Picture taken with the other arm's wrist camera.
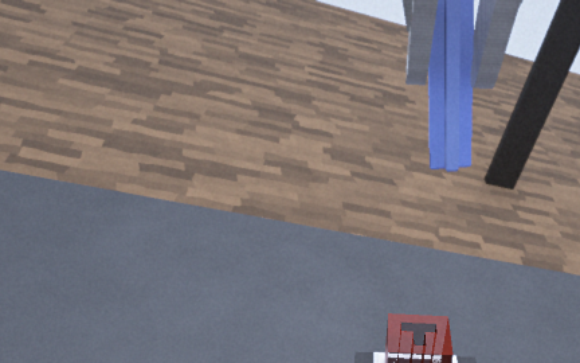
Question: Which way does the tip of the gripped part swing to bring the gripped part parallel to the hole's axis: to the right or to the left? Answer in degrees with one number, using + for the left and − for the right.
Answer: 8.6
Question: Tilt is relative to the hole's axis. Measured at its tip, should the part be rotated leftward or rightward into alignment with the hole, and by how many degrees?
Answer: Leftward, 8.6°
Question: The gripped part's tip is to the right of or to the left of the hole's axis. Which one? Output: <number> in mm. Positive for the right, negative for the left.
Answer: 2
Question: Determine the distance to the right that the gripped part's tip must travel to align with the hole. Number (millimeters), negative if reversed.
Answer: -2
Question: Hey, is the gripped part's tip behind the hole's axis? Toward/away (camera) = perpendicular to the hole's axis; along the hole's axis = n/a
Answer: yes
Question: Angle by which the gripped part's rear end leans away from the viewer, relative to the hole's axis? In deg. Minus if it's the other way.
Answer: 15.3
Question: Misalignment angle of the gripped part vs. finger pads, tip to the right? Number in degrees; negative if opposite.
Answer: 7.0
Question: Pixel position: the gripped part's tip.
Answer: (450, 169)
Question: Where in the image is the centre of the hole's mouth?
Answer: (419, 333)
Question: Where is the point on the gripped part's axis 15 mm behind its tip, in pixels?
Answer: (451, 69)
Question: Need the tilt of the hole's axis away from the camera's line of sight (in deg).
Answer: 52.6
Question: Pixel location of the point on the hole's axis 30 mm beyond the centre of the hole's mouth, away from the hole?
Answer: (438, 196)
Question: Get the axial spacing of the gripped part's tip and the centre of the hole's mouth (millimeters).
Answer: 33
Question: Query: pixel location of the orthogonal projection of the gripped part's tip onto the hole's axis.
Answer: (440, 178)
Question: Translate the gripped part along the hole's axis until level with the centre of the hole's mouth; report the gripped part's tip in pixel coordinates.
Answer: (428, 322)
